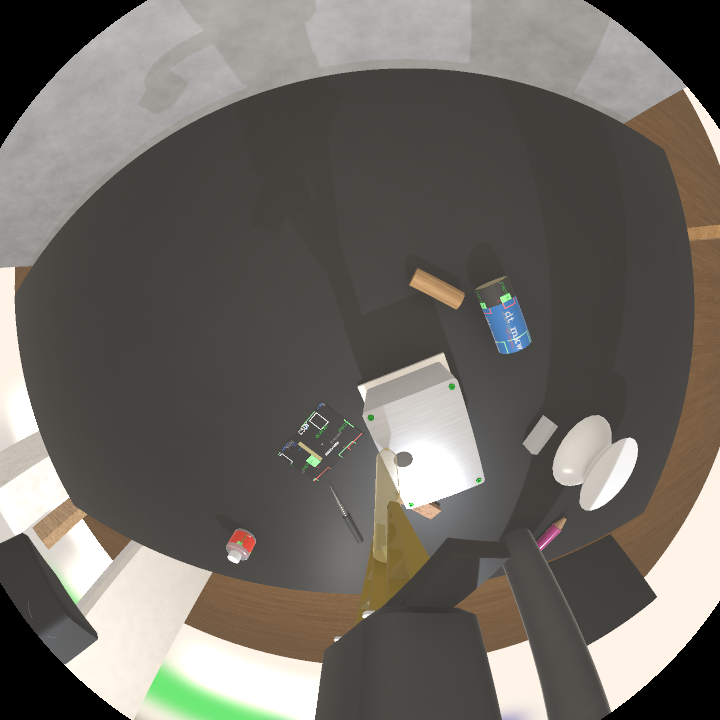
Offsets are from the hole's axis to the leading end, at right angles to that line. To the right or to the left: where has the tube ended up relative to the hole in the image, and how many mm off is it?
To the left, 12.7 mm
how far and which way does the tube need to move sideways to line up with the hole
12.7 mm right
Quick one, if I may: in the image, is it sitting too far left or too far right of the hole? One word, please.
left
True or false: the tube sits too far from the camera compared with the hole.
False
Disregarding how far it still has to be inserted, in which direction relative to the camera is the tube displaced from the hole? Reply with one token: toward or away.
toward
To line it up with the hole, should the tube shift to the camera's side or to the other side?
the other side
